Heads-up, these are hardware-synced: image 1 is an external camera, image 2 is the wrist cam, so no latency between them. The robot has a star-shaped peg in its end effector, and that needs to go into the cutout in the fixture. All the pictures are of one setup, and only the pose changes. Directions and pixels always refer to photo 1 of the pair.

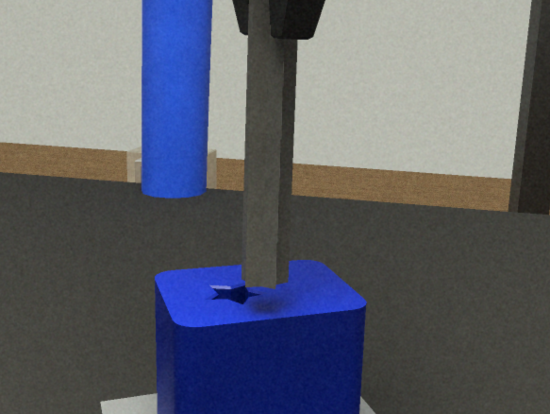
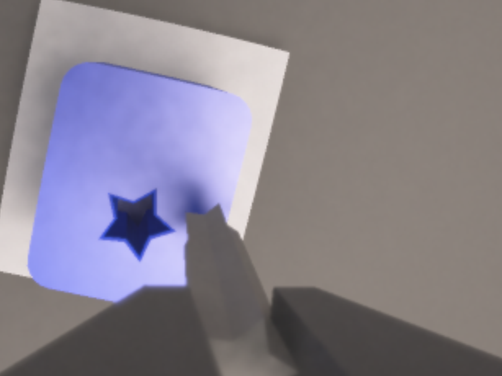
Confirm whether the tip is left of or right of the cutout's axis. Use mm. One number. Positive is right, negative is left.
8.7

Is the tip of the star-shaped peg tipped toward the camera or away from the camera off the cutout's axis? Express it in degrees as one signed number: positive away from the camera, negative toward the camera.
-4.5
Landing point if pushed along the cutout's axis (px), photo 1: [262, 311]

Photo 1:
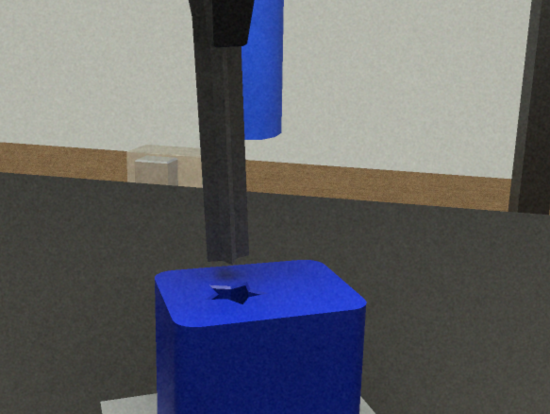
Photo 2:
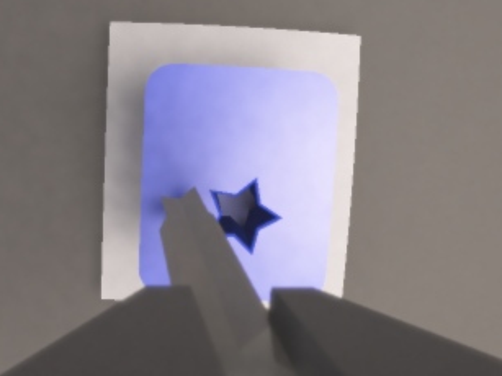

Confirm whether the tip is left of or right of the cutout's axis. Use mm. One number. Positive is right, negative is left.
-2.7

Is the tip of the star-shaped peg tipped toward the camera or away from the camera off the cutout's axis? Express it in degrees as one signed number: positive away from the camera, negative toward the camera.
7.8
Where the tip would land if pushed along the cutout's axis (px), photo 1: [226, 277]

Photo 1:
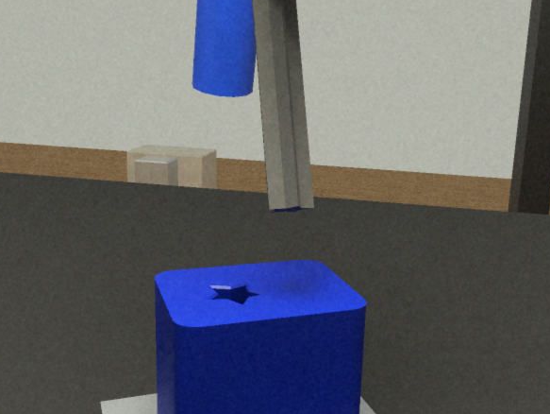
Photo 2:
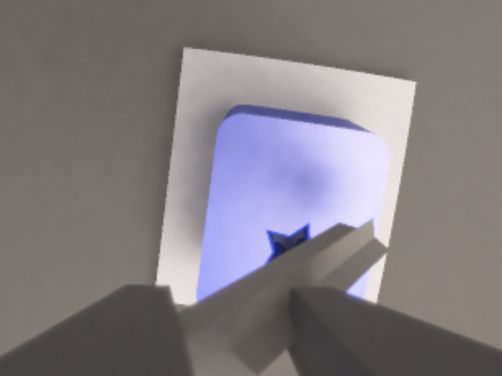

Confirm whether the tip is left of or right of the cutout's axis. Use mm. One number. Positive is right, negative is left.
16.3

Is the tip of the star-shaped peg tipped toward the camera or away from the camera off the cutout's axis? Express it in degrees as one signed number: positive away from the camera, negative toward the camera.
-21.1
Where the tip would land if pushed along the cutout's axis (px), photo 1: [286, 303]

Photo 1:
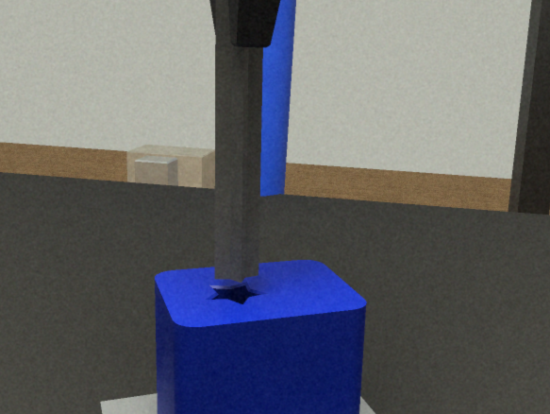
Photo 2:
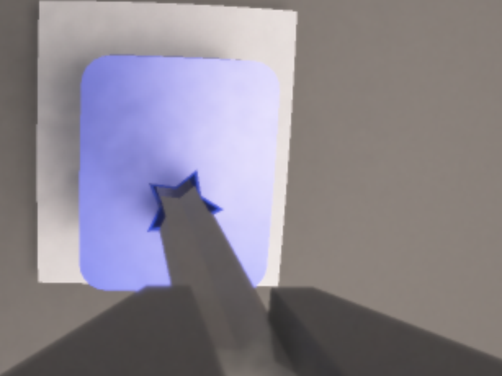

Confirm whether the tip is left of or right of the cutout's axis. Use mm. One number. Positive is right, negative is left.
0.0

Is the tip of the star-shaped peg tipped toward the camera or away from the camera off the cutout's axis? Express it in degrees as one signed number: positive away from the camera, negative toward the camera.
0.0
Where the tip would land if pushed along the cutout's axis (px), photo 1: [234, 292]
